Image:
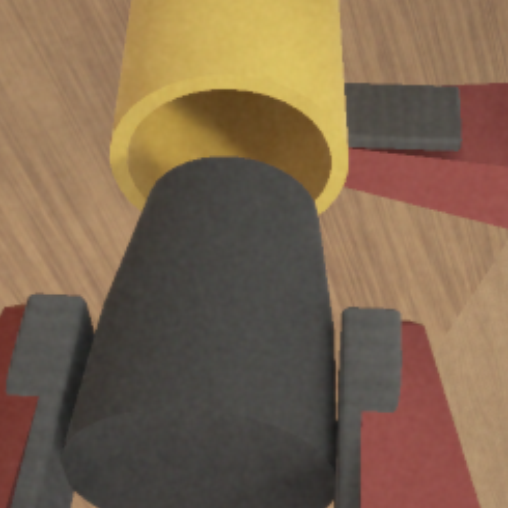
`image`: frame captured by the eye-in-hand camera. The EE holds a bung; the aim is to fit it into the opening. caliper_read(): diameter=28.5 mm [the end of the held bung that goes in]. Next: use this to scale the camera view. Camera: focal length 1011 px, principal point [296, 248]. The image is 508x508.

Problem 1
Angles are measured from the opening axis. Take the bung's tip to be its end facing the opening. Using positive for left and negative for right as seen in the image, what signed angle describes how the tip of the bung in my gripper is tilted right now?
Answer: -4°

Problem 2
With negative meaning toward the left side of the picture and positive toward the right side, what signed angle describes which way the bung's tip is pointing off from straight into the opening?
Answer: +4°

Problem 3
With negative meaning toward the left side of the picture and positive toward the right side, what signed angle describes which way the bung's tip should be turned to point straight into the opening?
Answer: -4°

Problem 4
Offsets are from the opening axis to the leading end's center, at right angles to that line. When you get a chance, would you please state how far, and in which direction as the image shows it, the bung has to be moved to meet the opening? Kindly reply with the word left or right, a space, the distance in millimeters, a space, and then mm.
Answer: left 0.7 mm

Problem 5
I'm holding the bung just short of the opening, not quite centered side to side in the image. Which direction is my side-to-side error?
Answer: Rightward.

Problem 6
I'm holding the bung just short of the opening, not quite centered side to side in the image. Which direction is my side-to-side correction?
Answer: Leftward.

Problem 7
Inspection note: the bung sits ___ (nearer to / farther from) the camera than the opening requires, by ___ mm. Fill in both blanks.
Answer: Nearer to, 2.0 mm
